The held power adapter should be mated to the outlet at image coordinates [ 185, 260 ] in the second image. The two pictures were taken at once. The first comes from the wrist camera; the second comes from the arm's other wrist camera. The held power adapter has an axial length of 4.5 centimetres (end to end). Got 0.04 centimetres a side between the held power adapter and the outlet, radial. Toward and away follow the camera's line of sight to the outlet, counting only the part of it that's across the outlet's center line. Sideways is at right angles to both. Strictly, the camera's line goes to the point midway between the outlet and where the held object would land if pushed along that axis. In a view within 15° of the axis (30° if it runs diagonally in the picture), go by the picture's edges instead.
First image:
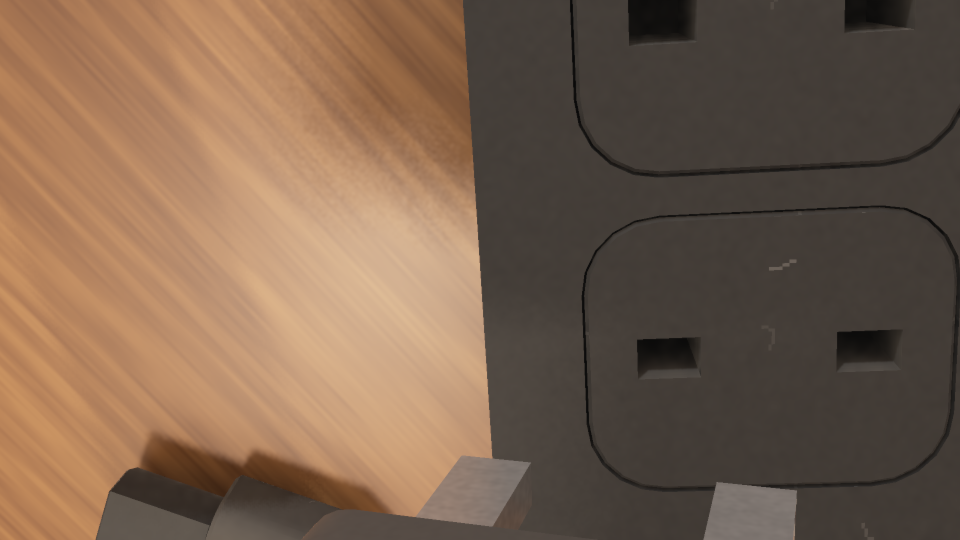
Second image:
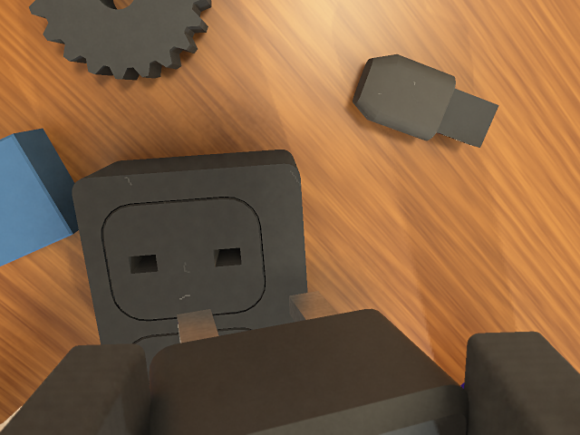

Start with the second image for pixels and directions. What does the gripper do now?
Tilt the held power adapter's back end 13 degrees to the left and 5 degrees further from the camera, pivoting on its leading end. Shift the held power adapter 1.70 cm to the left and 0.63 cm further from the camera. Then slide it straight in.
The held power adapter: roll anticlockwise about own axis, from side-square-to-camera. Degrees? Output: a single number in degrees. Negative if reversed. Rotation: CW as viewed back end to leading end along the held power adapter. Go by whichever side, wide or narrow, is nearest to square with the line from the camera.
-20
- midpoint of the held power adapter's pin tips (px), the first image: (622, 491)
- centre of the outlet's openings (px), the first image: (768, 354)
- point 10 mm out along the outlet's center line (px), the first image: (787, 387)
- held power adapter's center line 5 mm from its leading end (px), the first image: (611, 519)
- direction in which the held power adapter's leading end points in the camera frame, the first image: [0.30, -0.27, 0.92]
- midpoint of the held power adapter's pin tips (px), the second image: (250, 310)
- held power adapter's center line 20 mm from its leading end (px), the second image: (277, 363)
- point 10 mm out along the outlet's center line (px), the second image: (178, 275)
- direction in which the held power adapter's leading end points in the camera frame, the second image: [-0.30, -0.23, 0.93]
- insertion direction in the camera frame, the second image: [-0.07, -0.25, 0.97]
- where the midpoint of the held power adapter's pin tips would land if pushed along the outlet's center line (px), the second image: (254, 254)
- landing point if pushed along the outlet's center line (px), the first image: (605, 361)
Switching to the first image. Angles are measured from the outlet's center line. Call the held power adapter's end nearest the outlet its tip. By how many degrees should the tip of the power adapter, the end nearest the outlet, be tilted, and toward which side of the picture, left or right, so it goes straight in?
13° to the left
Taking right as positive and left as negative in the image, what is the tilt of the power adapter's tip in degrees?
13°
